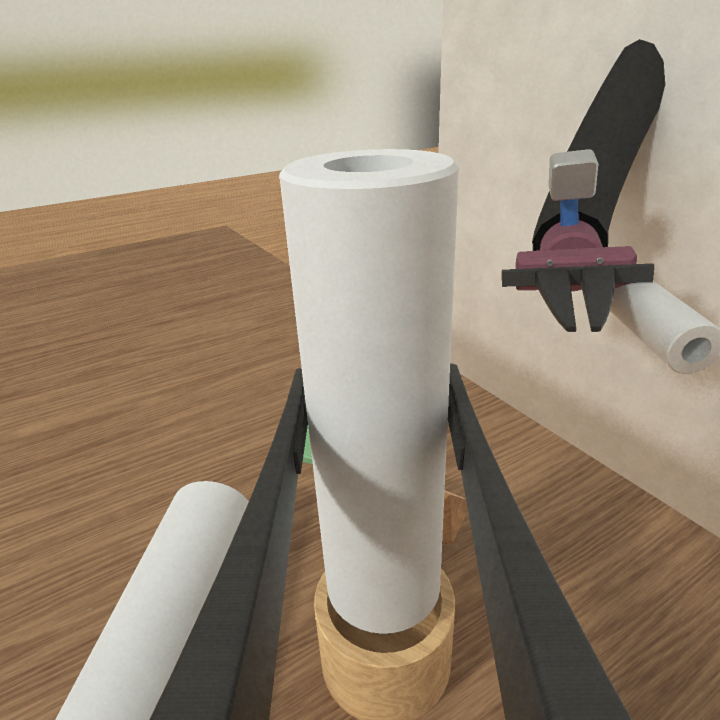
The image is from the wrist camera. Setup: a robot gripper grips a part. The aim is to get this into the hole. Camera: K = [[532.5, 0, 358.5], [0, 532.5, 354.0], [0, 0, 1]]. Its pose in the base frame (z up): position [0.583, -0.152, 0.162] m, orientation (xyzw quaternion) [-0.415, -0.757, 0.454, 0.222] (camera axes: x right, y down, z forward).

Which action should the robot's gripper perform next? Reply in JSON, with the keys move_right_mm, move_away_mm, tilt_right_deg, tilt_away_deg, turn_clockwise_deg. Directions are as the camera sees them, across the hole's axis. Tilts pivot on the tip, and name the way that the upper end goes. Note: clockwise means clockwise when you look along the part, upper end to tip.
{"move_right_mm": 0.1, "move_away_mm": 0.0, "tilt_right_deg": 0, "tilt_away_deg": 0, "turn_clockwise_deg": 0}
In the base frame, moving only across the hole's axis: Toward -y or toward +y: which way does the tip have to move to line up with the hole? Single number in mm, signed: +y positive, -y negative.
0.1
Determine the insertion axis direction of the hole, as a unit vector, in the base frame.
[0.00, 0.00, -1.00]
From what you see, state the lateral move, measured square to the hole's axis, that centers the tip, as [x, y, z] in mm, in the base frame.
[-0.1, 0.1, 0.0]
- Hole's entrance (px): [384, 597]
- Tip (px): [383, 579]
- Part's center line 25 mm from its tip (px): [381, 523]
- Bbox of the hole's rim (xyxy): [327, 550, 441, 652]
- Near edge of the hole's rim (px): [385, 652]
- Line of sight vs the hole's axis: 36°
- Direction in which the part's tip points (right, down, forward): [0.05, 0.87, 0.49]
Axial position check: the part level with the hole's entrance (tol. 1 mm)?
No
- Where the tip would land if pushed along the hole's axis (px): [383, 597]
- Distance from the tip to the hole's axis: 0.1 mm
